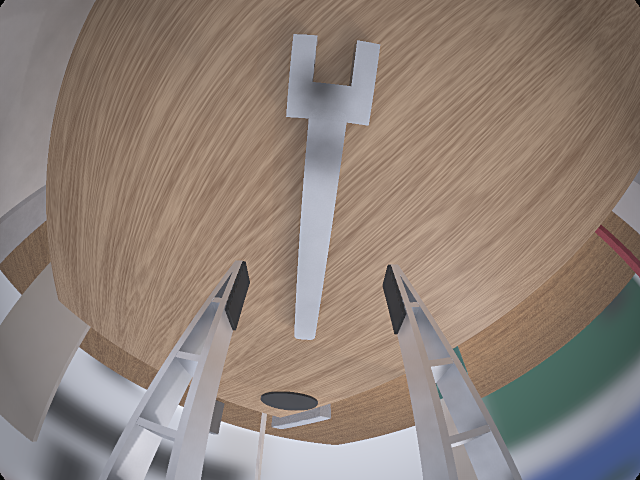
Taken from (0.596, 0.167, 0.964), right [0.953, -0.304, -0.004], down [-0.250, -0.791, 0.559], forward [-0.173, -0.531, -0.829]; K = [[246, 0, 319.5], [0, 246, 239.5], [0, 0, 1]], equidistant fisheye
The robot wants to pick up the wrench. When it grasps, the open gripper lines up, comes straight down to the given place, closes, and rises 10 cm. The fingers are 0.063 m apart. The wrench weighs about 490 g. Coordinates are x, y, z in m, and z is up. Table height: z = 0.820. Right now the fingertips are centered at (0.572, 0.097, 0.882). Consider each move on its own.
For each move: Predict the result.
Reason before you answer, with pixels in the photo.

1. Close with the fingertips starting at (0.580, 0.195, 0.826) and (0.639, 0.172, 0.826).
Open fingertips: (275, 58) and (394, 67)
Their height above the table: 0.006 m
Way in: clear.
The fingers overlap it by 0.006 m from their tips.
Width at the pads: 0.043 m
Once gripped, the pads press on it head-on.
Weight: about 490 g
Center of mass: (316, 217), 0.096 m horizontally from the middle of where it's gripped
That's more twist than the pads can resist.
Answer: It swings in the fingers, since they grip too far from its center of mass.

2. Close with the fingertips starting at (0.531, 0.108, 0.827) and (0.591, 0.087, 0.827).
Open fingertips: (253, 219) and (350, 221)
Their height above the table: 0.007 m
Way in: clear.
The fingers overlap it by 0.004 m from their tips.
Width at the pads: 0.020 m
Once gripped, the pads press on it head-on.
Weight: about 490 g
Center of mass: (316, 217), 0.002 m horizontally from the middle of where it's gripped
The pads can hold that.
Answer: It's held firmly, and lifts cleanly.

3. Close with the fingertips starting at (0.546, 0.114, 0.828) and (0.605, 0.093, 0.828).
Open fingertips: (269, 205) and (370, 208)
Their height above the table: 0.008 m
Way in: clear.
The fingers overlap it by 0.003 m from their tips.
Width at the pads: 0.020 m
Once gripped, the pads press on it head-on.
Weight: about 490 g
Center of mass: (316, 217), 0.009 m horizontally from the middle of where it's gripped
The pads can hold that.
Answer: It's held firmly, and lifts cleanly.

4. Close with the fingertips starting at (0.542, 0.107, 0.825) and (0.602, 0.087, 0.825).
Open fingertips: (269, 213) and (366, 216)
Their height above the table: 0.005 m
Way in: clear.
The fingers overlap it by 0.007 m from their tips.
Width at the pads: 0.020 m
Once gripped, the pads press on it head-on.
Weight: about 490 g
Center of mass: (316, 217), 0.002 m horizontally from the middle of where it's gripped
The pads can hold that.
Answer: It's held firmly, and lifts cleanly.

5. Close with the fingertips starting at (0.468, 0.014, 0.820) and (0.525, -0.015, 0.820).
Open fingertips: (242, 315) and (307, 324)
Their height above the table: 0.000 m
Way in: a finger hits the wrench at (306, 336).
Answer: A finger hits the wrench on the way in.

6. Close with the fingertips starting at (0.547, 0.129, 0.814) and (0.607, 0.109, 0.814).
Open fingertips: (266, 175) and (364, 177)
Their height above the table: -0.006 m
Way in: a finger hits the table at (368, 171).
Answer: A finger hits the table on the way in.

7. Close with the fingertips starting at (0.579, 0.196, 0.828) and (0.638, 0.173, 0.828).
Open fingertips: (272, 56) and (393, 65)
Their height above the table: 0.008 m
Way in: clear.
The fingers overlap it by 0.004 m from their tips.
Width at the pads: 0.043 m
Once gripped, the pads press on it head-on.
Weight: about 490 g
Center of mass: (316, 217), 0.097 m horizontally from the middle of where it's gripped
That's more twist than the pads can resist.
Answer: It swings in the fingers, since they grip too far from its center of mass.

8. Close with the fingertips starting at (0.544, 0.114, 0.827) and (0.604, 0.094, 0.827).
Open fingertips: (267, 205) and (368, 207)
Their height above the table: 0.007 m
Way in: clear.
The fingers overlap it by 0.005 m from their tips.
Width at the pads: 0.020 m
Once gripped, the pads press on it head-on.
Weight: about 490 g
Center of mass: (316, 217), 0.009 m horizontally from the middle of where it's gripped
The pads can hold that.
Answer: It's held firmly, and lifts cleanly.
